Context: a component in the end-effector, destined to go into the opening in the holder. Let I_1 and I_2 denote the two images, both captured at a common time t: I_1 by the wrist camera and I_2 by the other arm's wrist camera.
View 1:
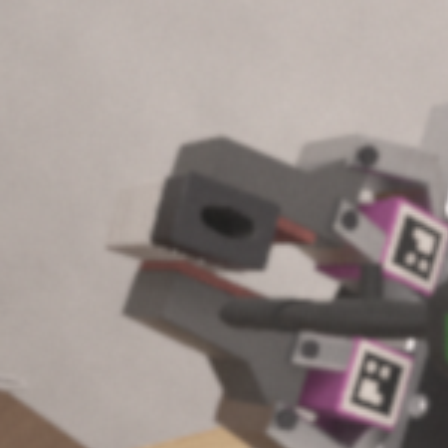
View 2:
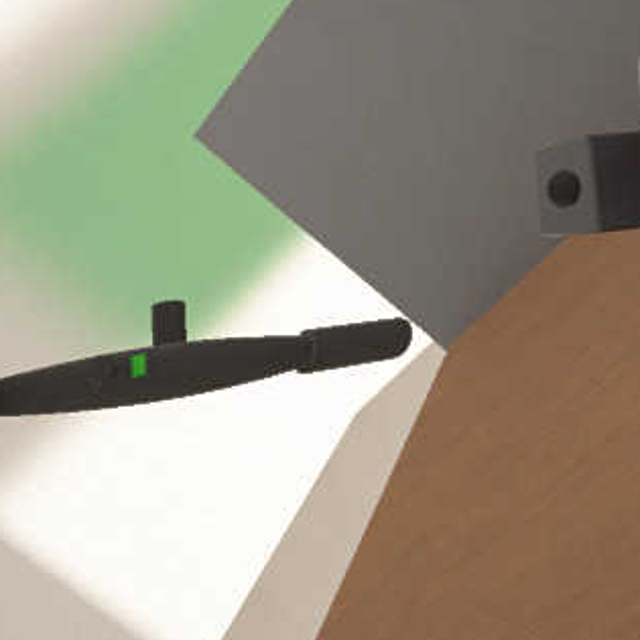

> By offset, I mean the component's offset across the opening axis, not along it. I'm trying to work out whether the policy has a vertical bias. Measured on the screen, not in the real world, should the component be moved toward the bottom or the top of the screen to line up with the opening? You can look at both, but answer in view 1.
Top
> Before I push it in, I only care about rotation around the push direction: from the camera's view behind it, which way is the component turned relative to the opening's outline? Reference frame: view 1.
Counterclockwise
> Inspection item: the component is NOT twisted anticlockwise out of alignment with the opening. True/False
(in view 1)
False
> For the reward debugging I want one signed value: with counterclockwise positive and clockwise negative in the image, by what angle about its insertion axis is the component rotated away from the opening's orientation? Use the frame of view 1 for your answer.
17°
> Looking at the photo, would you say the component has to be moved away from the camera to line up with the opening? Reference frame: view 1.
Yes
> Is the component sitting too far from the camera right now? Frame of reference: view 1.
No
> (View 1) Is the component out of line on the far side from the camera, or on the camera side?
On the camera side, 10.3 mm.
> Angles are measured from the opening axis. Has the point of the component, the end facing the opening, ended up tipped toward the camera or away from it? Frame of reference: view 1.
Toward the camera
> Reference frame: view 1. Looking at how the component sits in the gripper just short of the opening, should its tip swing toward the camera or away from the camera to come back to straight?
Its tip should swing 12° away from the camera.
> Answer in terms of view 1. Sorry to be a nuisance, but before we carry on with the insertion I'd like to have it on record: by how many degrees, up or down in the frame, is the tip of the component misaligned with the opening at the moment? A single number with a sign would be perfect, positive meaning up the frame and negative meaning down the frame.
+2°
